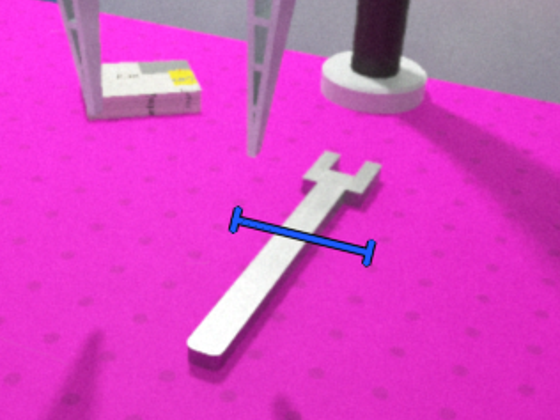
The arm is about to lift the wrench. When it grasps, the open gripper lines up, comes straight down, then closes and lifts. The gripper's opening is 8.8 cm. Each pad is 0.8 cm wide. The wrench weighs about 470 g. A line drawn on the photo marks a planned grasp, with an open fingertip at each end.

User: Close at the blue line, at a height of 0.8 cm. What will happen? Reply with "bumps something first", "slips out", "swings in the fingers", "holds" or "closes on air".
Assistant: holds
